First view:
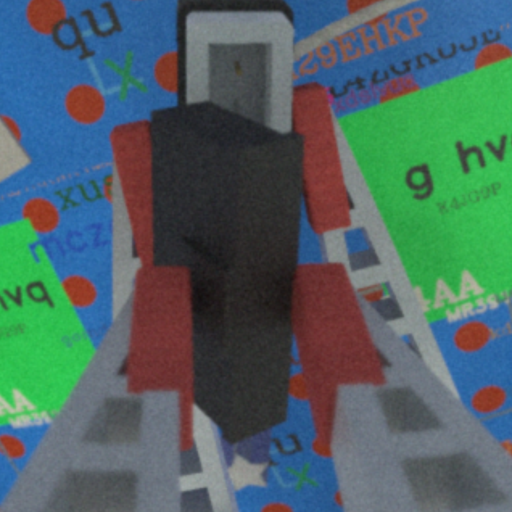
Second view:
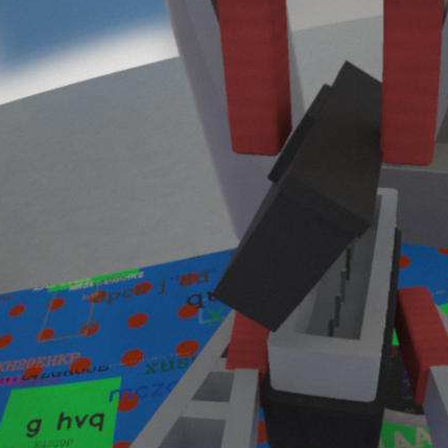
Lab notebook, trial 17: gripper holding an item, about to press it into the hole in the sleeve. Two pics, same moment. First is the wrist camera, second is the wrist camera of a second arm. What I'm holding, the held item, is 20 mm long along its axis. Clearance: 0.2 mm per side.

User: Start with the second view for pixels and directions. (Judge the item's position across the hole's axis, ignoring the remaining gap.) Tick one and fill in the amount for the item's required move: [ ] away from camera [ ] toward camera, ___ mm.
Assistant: Away from camera, 4.5 mm
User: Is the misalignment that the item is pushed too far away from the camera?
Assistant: No
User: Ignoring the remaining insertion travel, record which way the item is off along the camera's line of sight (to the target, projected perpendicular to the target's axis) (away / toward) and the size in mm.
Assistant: Toward, 4.5 mm
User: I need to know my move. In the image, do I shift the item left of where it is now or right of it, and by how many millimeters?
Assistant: Right of it, 9.7 mm
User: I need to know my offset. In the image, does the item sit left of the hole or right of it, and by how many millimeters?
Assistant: Left of it, 9.7 mm
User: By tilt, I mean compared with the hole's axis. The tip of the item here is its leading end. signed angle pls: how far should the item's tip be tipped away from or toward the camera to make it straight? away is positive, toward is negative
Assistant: -7°
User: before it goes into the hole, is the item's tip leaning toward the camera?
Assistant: no
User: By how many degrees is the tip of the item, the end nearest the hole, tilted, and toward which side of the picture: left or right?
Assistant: 30° to the left
